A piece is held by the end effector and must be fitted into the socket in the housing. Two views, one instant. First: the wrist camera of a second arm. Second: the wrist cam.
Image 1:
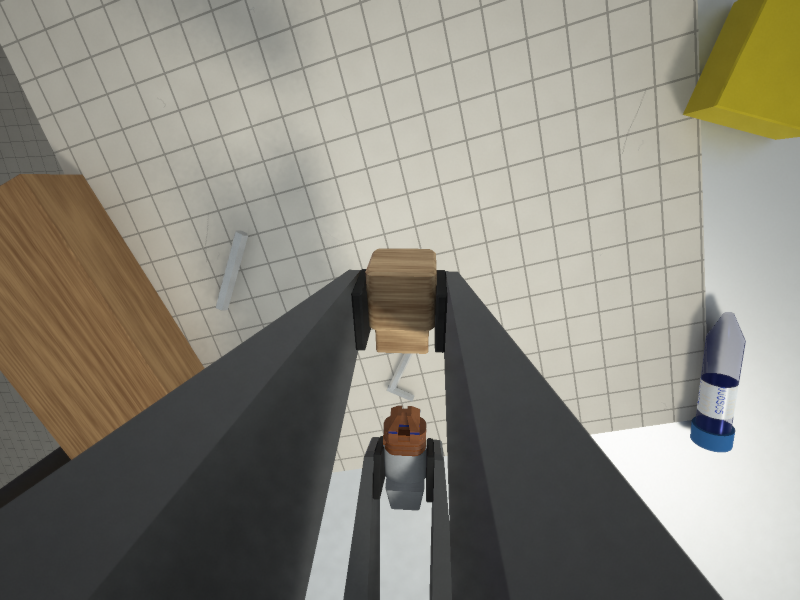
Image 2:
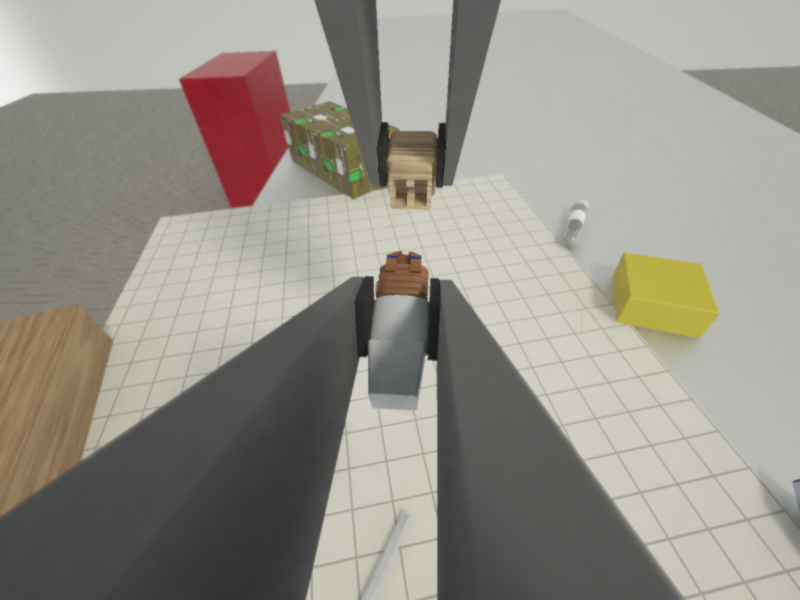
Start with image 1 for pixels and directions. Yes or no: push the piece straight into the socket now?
Yes. It's lined up and straight, so slide it straight in.
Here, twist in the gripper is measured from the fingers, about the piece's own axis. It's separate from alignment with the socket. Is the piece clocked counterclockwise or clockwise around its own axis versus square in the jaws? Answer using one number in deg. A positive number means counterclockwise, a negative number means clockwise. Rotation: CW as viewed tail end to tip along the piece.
0
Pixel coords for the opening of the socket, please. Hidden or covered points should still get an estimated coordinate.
(403, 338)
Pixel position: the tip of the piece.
(404, 410)
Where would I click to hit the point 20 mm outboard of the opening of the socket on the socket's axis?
(404, 391)
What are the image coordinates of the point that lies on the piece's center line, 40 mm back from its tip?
(405, 489)
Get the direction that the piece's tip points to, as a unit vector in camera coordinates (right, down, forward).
[-0.01, -0.88, -0.48]
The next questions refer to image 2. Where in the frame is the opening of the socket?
(410, 193)
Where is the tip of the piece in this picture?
(405, 256)
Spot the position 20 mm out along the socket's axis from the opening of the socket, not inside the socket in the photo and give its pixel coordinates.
(406, 236)
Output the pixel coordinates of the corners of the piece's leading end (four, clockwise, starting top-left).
(397, 251), (412, 251), (412, 261), (398, 260)
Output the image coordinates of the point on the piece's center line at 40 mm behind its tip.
(394, 384)
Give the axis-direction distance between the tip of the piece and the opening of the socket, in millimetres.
27.9 mm
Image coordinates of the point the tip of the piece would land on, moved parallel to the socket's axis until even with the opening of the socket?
(410, 193)
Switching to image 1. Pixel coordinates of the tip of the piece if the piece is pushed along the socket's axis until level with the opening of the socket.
(403, 338)
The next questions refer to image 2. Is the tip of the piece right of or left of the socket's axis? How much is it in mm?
0.0 mm
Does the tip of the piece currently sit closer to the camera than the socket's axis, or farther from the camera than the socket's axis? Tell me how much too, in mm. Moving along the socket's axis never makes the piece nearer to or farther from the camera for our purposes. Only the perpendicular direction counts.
farther, 0.1 mm
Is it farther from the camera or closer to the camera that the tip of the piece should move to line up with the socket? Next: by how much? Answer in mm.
closer, 0.1 mm
